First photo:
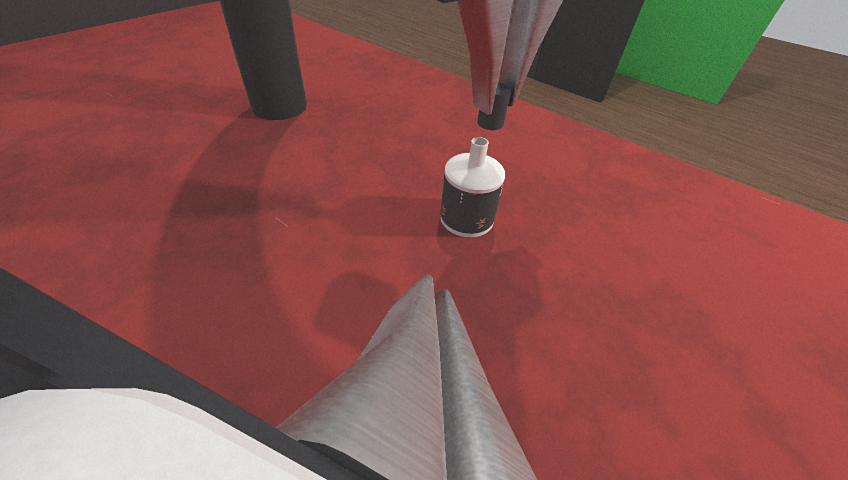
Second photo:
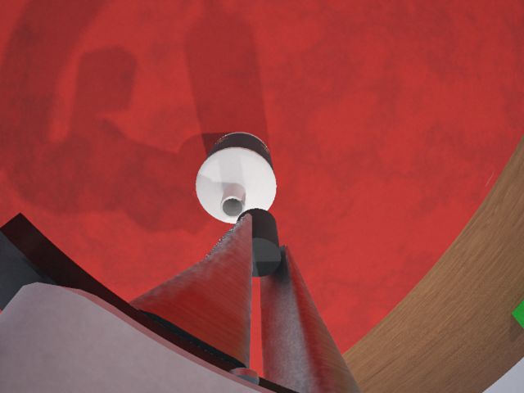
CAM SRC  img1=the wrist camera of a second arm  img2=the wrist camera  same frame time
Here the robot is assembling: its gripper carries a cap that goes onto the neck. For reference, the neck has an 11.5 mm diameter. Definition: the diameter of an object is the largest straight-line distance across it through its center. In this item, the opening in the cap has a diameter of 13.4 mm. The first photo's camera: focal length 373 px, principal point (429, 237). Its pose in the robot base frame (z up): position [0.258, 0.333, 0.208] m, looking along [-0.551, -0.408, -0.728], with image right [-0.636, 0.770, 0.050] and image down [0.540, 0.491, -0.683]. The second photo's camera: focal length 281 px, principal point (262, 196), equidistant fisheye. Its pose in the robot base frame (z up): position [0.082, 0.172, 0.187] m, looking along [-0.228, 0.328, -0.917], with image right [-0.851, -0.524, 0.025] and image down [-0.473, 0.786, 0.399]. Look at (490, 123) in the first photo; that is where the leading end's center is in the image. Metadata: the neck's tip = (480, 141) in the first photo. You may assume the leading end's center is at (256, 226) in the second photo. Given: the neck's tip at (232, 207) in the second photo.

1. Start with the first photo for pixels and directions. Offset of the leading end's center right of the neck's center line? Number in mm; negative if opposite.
5

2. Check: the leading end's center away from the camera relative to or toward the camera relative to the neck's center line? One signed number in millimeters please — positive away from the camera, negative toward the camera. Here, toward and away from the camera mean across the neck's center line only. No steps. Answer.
11

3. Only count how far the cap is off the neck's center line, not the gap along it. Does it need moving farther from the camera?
No.
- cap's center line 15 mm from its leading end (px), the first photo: (494, 102)
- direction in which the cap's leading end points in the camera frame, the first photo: [-0.05, 0.68, 0.73]
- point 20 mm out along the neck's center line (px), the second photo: (228, 229)
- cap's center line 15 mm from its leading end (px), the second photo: (256, 244)
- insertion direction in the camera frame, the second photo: [-0.02, -0.40, 0.92]
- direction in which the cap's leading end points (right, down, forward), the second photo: [-0.02, -0.40, 0.92]
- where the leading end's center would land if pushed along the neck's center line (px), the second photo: (256, 217)
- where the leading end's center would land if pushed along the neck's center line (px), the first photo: (488, 133)
